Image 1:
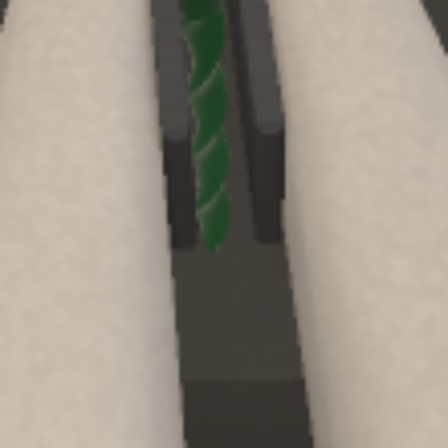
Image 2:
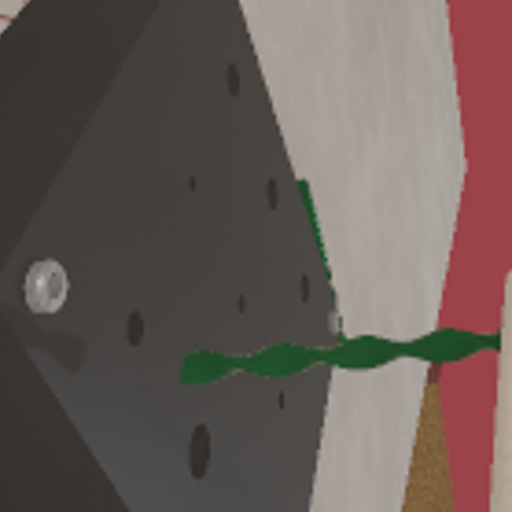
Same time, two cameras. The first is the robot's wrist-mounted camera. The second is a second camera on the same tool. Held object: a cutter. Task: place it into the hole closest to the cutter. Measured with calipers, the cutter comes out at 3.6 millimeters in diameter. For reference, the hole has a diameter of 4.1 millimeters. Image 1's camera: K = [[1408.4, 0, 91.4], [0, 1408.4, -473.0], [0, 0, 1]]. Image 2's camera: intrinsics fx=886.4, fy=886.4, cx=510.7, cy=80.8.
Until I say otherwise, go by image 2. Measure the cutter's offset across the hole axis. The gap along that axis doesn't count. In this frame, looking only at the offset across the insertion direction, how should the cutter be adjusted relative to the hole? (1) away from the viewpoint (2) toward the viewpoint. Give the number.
1
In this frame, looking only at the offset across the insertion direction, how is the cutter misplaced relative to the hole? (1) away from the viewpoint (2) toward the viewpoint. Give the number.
2
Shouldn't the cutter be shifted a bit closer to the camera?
No
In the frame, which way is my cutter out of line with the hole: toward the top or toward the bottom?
bottom
